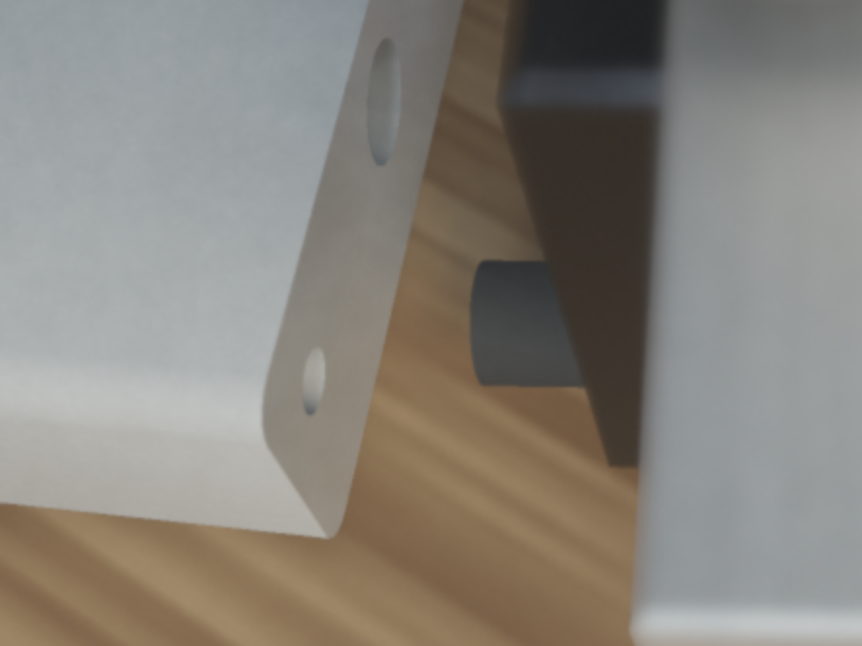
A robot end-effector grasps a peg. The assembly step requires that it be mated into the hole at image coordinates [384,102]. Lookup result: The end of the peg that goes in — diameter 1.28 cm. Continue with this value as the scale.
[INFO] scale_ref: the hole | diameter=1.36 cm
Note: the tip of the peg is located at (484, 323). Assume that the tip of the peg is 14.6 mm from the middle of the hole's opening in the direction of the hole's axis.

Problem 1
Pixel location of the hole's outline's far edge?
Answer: (400, 109)
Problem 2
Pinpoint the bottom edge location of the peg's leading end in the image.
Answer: (485, 385)
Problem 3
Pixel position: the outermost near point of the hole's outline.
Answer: (367, 95)
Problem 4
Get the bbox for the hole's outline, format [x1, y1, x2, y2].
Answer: [366, 37, 400, 166]
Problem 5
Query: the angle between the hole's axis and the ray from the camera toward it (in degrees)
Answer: 75°
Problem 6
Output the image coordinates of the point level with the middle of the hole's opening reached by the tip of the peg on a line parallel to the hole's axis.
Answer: (340, 307)
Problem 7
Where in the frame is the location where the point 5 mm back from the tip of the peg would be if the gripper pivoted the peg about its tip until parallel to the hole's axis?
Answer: (533, 329)
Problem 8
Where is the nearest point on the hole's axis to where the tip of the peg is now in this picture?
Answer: (520, 118)
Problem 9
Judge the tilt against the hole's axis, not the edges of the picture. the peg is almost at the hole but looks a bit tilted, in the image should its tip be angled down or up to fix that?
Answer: its tip should be angled up.
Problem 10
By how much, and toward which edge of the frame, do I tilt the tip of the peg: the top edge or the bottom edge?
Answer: 6° toward the top edge
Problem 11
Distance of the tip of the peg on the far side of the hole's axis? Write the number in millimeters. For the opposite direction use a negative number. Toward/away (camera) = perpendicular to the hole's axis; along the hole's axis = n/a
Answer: -10.8
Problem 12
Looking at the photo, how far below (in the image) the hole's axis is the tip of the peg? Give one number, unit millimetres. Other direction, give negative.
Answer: +21.5
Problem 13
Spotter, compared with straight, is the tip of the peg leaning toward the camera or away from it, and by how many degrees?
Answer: Away from the camera, 3°
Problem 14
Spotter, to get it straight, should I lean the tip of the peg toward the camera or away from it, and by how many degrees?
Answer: Toward the camera, 3°
